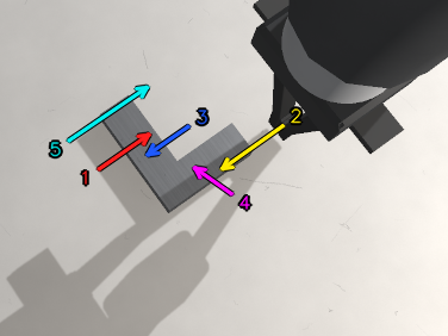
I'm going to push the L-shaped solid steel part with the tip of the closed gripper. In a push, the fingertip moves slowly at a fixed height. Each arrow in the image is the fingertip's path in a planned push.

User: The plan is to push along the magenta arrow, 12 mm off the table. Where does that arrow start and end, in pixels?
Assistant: From [231, 193] to [195, 168]

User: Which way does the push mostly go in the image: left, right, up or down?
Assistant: left

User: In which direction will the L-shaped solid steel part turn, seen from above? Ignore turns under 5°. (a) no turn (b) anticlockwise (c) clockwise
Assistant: a
